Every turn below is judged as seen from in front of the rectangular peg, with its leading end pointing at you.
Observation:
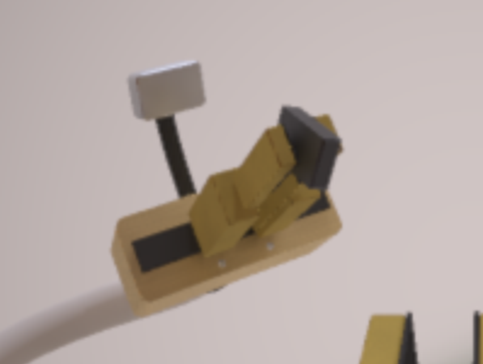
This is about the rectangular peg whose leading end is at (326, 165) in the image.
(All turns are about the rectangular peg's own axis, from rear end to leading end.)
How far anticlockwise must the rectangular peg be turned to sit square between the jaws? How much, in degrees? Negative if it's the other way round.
+16
